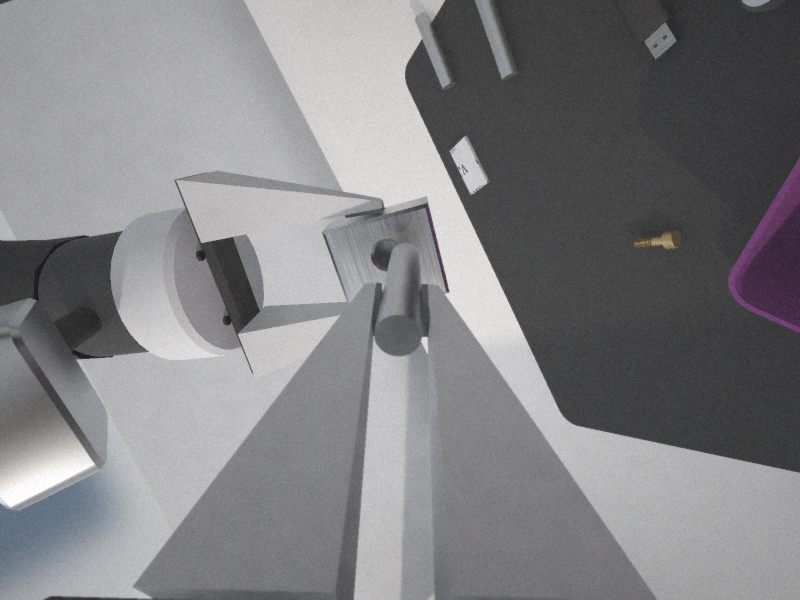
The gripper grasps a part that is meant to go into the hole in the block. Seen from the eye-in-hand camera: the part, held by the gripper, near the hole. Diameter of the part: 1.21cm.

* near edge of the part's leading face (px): (408, 243)
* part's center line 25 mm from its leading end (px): (403, 281)

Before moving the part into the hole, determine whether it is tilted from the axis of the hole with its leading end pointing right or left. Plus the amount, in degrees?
0°
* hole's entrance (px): (387, 255)
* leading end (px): (405, 257)

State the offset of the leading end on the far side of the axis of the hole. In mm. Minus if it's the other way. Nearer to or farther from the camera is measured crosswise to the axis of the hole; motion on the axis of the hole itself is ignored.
-5.0

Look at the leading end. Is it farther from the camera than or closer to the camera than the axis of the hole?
closer
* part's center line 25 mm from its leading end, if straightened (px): (404, 280)
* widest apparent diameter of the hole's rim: 29 px
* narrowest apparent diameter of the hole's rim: 27 px

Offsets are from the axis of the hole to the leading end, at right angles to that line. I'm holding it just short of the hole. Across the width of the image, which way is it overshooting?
To the right.

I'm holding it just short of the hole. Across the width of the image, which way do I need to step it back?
To the left.

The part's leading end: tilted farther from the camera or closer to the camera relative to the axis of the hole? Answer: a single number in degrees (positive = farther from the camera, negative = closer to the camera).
-1

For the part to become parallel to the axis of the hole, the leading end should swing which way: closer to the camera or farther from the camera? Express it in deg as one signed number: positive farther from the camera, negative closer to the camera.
1
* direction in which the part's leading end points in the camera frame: [0.05, -0.42, 0.91]
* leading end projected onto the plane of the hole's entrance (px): (406, 247)
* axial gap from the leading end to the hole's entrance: 14.9 mm
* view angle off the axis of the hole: 18°
